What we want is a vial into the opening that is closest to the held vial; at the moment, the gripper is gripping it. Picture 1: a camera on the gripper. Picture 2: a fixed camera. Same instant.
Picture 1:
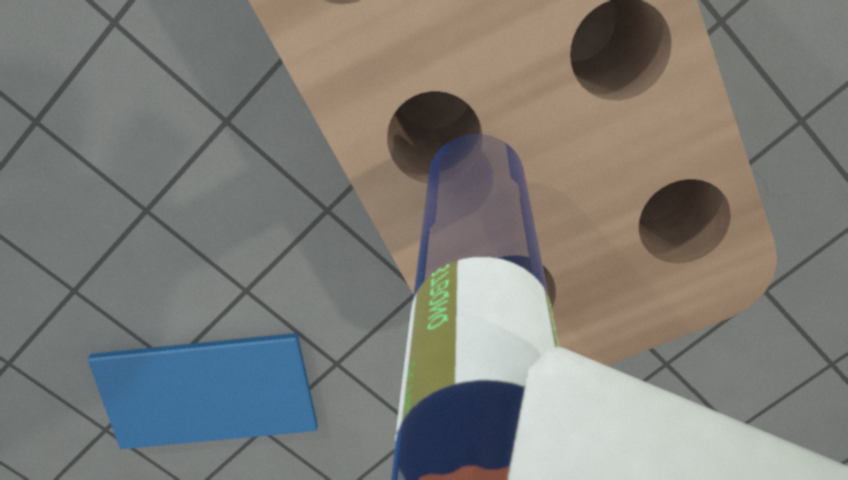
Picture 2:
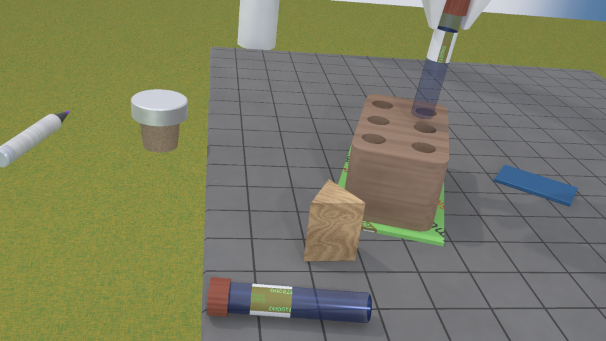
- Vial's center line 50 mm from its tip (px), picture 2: (439, 52)
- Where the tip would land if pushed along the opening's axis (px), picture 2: (419, 123)
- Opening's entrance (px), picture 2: (425, 128)
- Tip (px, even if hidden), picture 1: (476, 177)
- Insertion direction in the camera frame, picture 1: [0.00, -0.40, 0.92]
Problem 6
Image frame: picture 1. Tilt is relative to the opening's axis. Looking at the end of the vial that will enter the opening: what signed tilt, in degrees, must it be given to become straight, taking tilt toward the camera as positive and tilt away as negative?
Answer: -3.3°
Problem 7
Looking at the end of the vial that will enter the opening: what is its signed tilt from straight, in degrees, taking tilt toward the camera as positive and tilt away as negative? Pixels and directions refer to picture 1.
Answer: 3.3°
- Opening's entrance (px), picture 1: (434, 138)
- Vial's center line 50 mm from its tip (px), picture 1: (481, 345)
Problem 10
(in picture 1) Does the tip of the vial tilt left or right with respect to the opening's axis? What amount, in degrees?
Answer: Right, 3.1°
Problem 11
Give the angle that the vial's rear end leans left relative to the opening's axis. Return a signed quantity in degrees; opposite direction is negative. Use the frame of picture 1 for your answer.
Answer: 3.1
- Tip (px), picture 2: (421, 115)
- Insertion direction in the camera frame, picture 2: [-0.10, 0.87, 0.48]
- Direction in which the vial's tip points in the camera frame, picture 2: [-0.18, 0.87, 0.45]
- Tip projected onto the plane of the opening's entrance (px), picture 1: (473, 165)
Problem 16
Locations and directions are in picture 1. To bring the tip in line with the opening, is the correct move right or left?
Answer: Left
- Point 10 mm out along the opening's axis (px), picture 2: (427, 116)
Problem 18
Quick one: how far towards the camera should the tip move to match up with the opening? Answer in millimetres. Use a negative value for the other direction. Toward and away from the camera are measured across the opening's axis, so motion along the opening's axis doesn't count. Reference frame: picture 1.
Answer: 6
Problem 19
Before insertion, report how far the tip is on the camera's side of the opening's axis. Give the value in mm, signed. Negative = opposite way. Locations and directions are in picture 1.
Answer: -6
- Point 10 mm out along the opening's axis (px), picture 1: (435, 154)
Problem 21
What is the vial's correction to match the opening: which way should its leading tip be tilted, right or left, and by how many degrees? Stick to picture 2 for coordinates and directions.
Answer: Right, 3.9 degrees
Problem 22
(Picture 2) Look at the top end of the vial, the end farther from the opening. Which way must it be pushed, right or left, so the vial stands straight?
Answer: Left
